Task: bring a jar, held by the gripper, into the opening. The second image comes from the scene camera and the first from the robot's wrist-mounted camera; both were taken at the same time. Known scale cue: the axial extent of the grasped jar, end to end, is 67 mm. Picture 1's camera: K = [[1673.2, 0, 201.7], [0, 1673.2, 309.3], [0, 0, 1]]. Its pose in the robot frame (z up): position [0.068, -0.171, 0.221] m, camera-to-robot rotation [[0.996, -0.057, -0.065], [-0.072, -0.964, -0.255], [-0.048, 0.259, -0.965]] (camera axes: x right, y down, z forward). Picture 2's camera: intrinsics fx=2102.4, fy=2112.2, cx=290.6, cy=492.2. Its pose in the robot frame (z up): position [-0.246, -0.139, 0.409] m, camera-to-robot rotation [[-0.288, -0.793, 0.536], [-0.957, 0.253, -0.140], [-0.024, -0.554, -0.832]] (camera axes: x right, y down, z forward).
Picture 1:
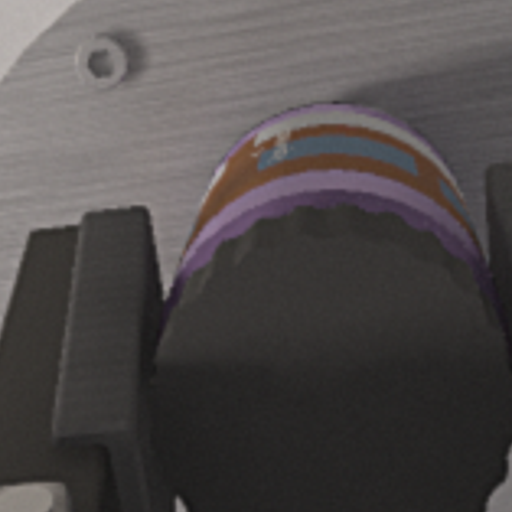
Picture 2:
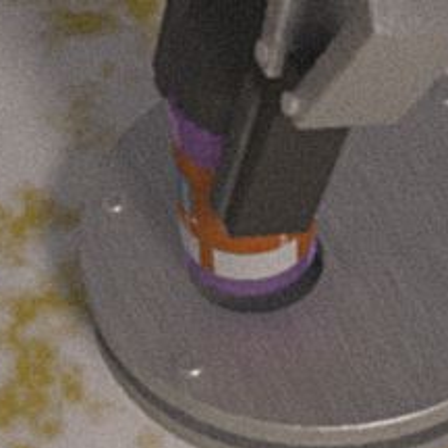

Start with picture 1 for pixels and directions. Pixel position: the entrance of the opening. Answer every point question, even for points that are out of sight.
(332, 236)
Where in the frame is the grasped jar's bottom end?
(332, 233)
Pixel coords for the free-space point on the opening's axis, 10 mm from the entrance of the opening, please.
(334, 254)
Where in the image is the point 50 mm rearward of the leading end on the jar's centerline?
(332, 353)
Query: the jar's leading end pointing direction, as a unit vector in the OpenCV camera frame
[0.08, -0.26, 0.96]
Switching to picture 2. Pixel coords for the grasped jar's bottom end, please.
(249, 247)
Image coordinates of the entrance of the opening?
(255, 259)
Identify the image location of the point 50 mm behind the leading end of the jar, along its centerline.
(242, 102)
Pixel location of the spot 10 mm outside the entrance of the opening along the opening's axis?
(254, 232)
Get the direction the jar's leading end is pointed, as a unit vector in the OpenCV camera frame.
[0.01, 0.53, 0.85]
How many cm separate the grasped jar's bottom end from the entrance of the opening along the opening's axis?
0.49 cm
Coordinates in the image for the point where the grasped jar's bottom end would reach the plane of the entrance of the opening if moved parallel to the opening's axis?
(250, 261)
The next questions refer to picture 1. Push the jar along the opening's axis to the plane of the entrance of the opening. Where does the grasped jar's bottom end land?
(331, 225)
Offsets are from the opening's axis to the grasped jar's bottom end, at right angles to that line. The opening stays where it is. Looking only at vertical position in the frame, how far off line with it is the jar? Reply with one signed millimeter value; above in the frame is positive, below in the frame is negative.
+1.4 mm
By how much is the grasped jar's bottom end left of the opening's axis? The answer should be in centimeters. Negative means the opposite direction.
0.02
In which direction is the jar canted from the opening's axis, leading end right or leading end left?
Right
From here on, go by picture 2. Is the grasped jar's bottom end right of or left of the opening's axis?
Left
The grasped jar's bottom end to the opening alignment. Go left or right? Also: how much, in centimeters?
Right, 0.14 cm
